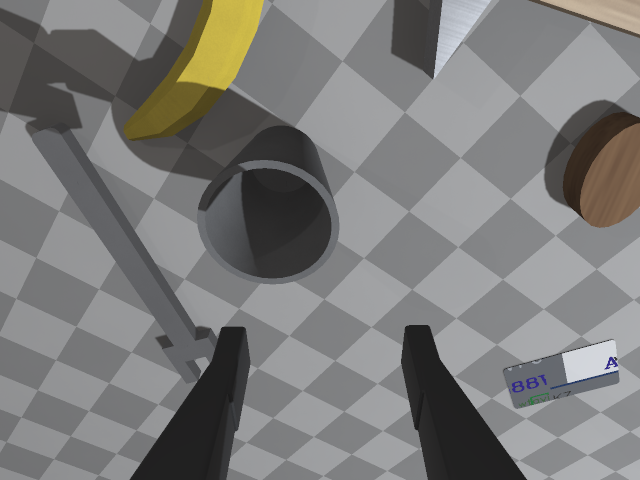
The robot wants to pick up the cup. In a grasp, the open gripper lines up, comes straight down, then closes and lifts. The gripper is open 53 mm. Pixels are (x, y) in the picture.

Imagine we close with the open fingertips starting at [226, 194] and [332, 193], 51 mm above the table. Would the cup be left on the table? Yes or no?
Yes
